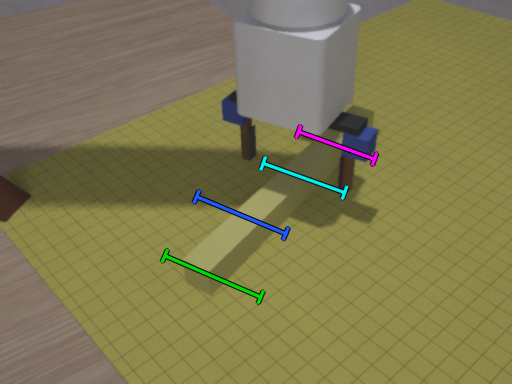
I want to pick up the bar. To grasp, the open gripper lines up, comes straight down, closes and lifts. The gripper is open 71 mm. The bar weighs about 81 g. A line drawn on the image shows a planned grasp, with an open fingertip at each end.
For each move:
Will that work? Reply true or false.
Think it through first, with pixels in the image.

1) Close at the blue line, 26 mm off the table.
Open fingertips: [196, 196] and [285, 233]
Way in: clear.
Between the pads: nothing. They close 6 mm short of it.
Answer: false
